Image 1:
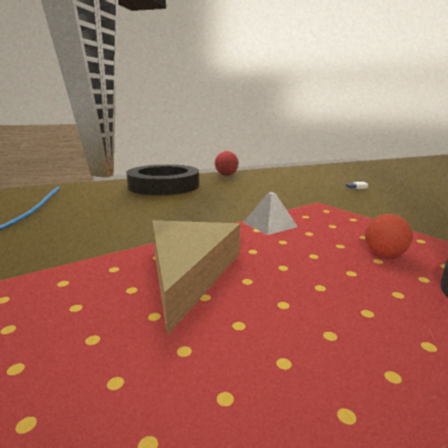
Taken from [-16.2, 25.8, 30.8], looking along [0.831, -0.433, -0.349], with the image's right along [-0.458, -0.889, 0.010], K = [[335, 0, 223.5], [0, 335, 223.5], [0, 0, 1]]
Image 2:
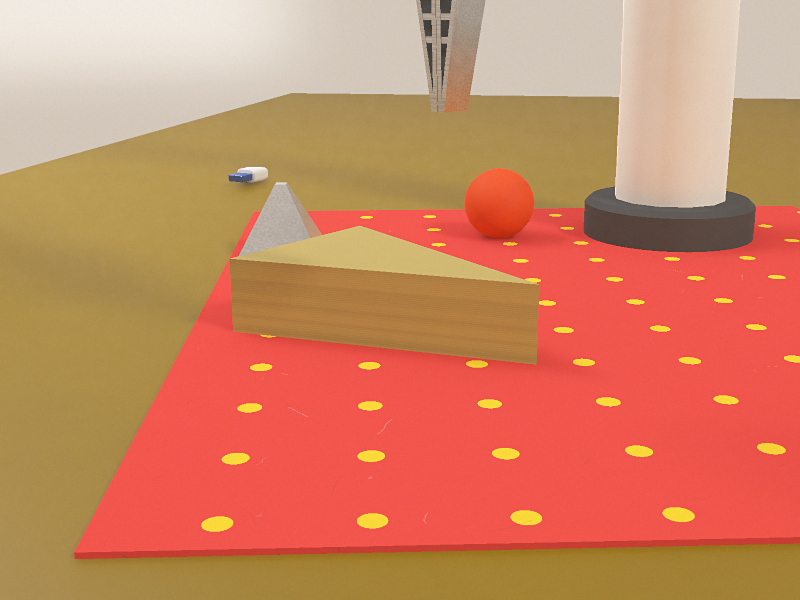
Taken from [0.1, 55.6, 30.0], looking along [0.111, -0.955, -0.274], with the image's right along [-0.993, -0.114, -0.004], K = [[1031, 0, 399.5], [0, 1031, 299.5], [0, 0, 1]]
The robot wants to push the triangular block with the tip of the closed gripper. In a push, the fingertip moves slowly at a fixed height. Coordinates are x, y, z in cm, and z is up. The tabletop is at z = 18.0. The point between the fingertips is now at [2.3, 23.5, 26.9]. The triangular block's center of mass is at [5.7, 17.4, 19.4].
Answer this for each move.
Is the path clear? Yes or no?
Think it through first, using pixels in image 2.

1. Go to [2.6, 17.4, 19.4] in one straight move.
Path of the gripper's tip: [449, 110] to [450, 294]
Height above the table: 8.9 cm to 1.4 cm
After 7.7 cm, a finger hits the triangular block at [454, 260].
Answer: No
